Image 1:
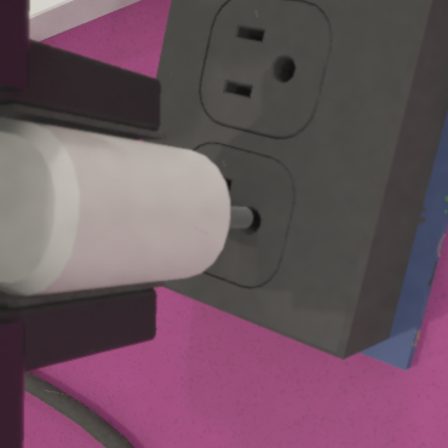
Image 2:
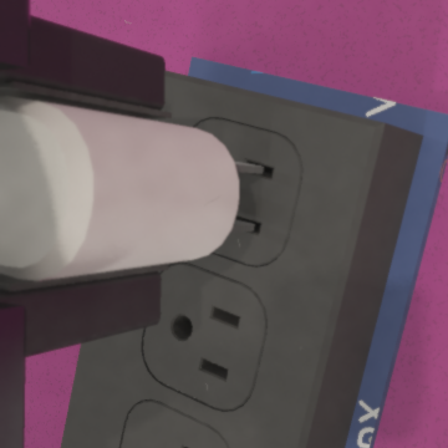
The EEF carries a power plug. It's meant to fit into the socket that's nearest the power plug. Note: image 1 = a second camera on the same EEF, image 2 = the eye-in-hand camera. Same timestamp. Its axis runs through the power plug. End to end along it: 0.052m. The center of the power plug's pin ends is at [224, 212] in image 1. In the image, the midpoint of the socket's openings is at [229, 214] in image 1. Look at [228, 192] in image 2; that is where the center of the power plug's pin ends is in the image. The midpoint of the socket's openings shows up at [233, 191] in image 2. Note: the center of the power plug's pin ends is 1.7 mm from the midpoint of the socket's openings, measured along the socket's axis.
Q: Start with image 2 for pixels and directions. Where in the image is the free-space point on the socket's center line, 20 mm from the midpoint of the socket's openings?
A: [170, 189]
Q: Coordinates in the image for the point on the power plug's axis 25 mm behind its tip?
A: [144, 190]
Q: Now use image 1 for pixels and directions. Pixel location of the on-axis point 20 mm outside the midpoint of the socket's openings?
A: [165, 212]
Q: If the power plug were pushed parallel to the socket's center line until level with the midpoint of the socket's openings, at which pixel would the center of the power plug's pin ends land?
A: [229, 213]
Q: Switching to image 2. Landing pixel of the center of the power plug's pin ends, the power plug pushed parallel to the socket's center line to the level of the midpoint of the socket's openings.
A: [232, 192]
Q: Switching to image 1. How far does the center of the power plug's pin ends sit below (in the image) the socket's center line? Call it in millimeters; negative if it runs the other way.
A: -0.3
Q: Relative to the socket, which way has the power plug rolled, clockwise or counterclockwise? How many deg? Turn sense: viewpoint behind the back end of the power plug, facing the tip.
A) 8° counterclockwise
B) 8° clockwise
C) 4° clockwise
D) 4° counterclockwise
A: D
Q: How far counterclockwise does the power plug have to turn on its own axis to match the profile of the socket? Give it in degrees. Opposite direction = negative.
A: -4
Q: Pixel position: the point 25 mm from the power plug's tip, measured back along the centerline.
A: [139, 210]
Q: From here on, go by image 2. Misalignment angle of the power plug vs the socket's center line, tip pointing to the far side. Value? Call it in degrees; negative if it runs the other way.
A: 0
